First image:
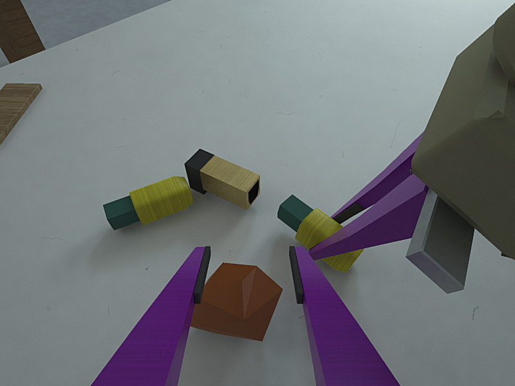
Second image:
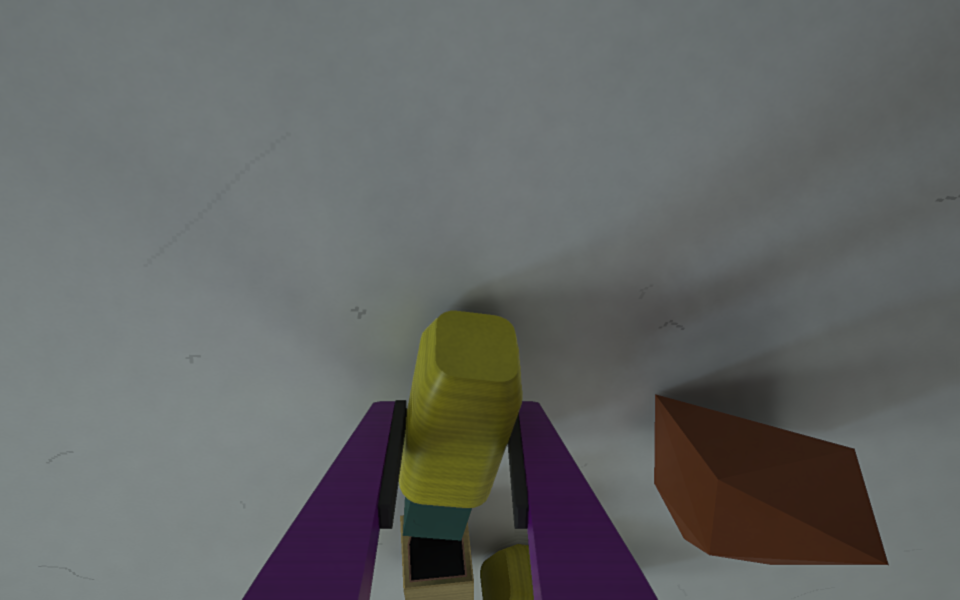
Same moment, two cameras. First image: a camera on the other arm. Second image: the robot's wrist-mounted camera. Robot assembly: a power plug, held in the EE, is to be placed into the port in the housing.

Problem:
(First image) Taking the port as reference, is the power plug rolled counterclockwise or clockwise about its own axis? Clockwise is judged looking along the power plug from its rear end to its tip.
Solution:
clockwise
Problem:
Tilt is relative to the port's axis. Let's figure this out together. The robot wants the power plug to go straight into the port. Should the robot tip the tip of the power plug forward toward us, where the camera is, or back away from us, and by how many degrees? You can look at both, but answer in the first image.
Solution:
Forward toward us, 2 degrees.
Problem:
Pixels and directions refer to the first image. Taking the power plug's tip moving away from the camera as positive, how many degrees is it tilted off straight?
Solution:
2°
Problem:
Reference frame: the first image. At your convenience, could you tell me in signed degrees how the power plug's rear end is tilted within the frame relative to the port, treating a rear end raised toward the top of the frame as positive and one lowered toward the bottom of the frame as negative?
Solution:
-12°
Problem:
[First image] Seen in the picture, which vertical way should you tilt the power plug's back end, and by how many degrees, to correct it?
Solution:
Up, 12°
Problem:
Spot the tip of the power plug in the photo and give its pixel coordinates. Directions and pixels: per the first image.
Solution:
[283, 206]
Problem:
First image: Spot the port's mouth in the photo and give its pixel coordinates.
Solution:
[253, 193]
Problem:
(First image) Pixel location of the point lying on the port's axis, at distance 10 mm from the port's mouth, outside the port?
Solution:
[266, 199]
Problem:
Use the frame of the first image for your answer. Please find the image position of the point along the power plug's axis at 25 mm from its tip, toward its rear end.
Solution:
[315, 230]
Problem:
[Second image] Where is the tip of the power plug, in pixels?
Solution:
[432, 508]
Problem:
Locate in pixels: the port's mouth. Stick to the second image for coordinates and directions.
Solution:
[435, 547]
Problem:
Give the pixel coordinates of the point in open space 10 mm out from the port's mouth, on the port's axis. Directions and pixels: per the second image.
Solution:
[434, 530]
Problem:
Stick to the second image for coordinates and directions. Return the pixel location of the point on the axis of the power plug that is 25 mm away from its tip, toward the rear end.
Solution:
[450, 442]
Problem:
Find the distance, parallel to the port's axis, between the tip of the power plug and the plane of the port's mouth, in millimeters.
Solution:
22.3 mm
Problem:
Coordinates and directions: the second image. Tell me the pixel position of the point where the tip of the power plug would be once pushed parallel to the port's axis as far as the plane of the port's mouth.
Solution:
[436, 547]
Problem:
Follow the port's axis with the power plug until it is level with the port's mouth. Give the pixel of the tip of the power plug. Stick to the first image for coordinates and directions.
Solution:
[253, 193]
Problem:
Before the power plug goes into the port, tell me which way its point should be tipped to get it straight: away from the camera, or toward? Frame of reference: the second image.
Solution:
Away
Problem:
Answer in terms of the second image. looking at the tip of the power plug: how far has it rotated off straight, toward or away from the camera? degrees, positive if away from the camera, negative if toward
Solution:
-5°
